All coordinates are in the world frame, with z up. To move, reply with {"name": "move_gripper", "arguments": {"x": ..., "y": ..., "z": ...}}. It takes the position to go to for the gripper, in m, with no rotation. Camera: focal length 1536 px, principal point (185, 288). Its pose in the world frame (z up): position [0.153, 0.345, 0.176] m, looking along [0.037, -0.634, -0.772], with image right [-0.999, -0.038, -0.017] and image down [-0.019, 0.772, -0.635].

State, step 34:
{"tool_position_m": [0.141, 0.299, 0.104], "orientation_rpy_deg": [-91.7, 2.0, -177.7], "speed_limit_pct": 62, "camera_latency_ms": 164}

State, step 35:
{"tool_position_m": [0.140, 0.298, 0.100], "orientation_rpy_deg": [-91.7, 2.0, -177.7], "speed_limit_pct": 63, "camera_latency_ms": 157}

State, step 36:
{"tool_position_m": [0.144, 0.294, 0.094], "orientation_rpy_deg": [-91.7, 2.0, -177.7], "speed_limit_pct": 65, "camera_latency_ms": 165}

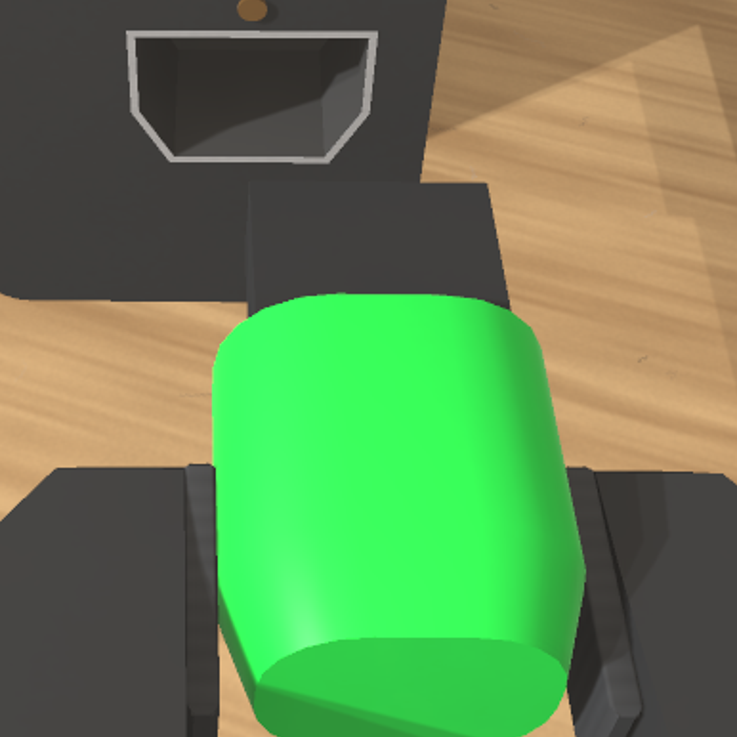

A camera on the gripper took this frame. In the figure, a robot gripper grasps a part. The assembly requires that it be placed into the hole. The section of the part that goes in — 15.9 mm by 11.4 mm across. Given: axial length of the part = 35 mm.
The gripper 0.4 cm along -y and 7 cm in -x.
{"name": "move_gripper", "arguments": {"x": 0.074, "y": 0.290, "z": 0.094}}
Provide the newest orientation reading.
[-91.7, 2.0, -177.7]
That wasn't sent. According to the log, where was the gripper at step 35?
[0.140, 0.298, 0.100]
